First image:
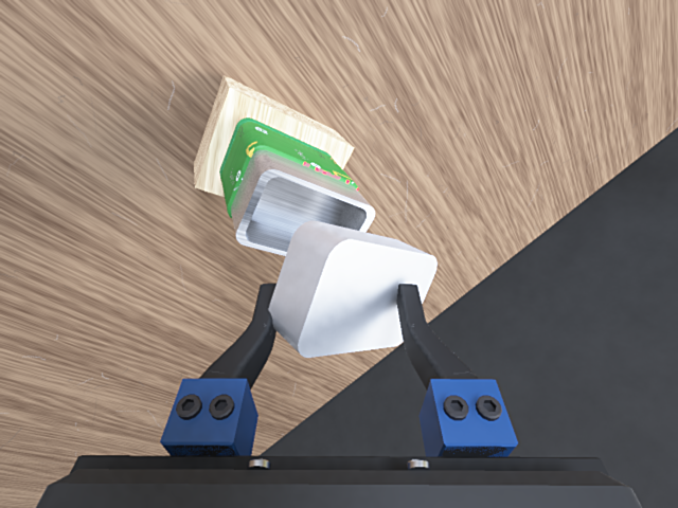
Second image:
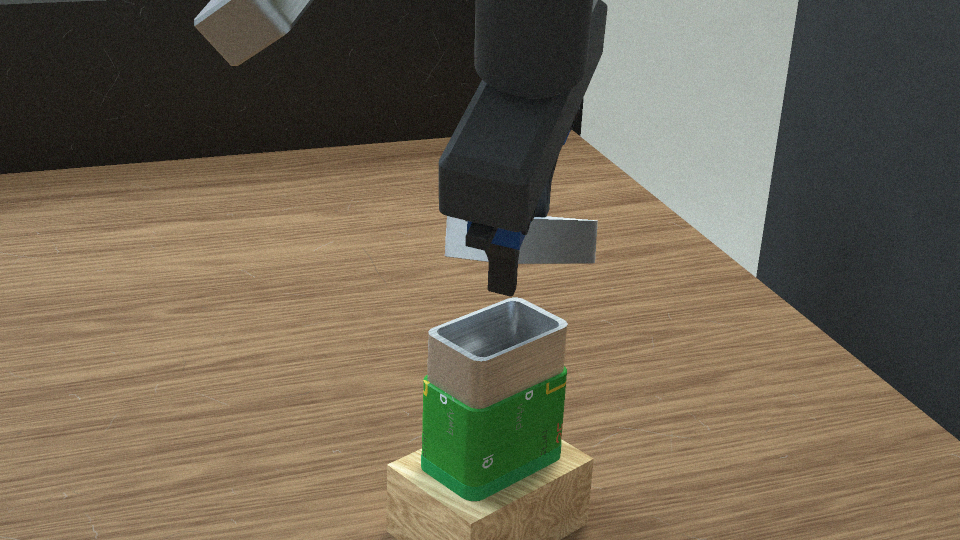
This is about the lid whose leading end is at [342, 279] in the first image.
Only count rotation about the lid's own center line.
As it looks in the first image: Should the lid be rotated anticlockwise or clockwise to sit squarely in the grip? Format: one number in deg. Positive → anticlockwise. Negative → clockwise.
25
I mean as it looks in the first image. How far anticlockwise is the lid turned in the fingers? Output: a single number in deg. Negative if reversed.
-25
